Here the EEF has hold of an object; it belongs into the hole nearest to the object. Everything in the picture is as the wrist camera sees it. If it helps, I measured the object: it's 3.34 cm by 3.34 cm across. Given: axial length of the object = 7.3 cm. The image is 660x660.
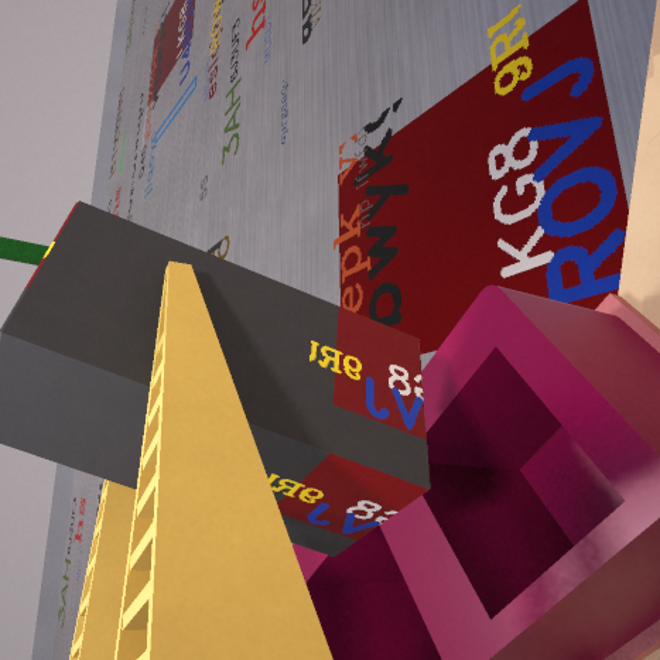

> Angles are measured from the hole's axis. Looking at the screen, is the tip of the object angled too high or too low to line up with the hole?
Too low
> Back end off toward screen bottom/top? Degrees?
Toward screen top, 14°
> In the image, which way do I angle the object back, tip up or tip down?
Tip up
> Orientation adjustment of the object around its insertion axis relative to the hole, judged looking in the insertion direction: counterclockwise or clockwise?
counterclockwise
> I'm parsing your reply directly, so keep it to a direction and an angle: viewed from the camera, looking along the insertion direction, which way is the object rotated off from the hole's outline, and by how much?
clockwise 14°
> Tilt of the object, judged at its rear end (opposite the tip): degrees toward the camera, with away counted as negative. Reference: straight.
-13°
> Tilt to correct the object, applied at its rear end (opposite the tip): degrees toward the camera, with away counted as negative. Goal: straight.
13°
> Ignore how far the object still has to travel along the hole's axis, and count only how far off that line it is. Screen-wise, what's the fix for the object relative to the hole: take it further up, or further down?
Take it further down on the screen.
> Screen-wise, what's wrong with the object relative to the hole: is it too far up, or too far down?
It's too far up on the screen.
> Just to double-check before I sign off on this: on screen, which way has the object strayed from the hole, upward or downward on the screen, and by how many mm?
Upward, 4.0 mm
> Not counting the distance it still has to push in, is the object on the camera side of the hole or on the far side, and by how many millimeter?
On the far side, 3.7 mm.
